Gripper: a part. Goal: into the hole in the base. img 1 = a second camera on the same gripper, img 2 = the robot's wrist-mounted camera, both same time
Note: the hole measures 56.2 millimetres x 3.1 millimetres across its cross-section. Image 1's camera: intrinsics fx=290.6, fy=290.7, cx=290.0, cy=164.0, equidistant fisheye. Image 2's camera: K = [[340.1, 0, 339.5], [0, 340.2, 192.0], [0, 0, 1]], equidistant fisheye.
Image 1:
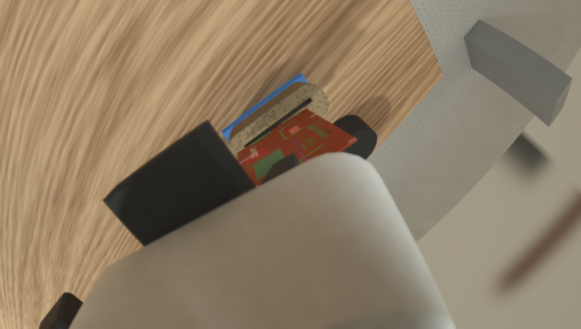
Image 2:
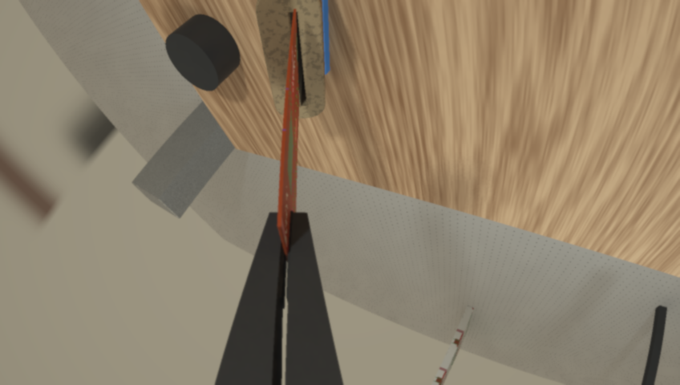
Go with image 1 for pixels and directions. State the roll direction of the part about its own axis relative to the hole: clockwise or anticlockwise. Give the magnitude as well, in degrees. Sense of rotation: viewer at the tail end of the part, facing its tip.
4° clockwise
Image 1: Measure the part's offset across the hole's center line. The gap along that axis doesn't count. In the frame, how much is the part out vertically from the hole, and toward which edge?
3.9 mm, toward the bottom edge
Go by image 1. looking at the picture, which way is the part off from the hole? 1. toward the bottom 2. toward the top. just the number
1
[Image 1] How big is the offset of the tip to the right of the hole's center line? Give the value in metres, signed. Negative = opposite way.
-0.0051
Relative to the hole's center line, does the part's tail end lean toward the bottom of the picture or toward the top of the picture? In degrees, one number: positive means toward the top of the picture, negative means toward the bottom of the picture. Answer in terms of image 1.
0
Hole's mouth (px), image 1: (278, 123)
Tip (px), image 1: (271, 130)
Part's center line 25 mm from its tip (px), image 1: (276, 139)
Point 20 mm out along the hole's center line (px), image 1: (282, 129)
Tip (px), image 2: (296, 62)
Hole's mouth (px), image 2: (299, 65)
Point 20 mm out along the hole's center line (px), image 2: (297, 96)
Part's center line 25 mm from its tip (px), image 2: (294, 103)
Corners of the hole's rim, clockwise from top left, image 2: (289, 13), (297, 12), (307, 106), (300, 107)
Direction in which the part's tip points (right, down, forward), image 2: [-0.04, -0.88, 0.48]
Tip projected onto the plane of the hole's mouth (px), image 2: (297, 54)
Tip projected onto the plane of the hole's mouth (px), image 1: (270, 129)
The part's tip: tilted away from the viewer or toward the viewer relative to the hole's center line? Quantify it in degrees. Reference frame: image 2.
0°
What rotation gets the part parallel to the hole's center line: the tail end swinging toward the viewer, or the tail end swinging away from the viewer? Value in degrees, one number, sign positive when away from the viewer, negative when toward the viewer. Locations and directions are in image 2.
0
